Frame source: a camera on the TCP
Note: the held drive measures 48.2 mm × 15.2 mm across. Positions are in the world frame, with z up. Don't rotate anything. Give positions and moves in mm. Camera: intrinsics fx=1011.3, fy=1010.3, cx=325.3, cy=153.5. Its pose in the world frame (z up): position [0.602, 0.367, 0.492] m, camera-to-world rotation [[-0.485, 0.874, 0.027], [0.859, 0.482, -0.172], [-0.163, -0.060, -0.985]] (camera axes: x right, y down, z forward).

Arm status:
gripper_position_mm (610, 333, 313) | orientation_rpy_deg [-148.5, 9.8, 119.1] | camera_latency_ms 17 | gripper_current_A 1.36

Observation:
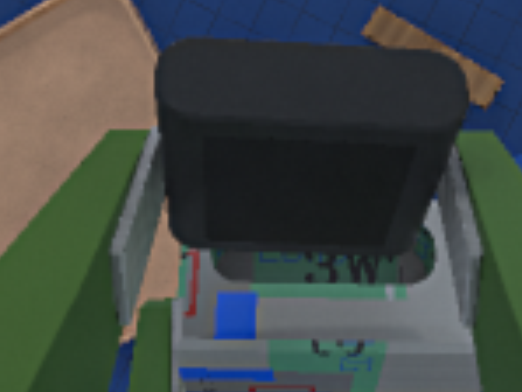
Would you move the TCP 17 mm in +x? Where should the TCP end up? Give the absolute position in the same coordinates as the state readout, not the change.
(627, 333, 313)
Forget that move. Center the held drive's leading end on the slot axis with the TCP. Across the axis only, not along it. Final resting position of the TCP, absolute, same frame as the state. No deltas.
(603, 336, 309)
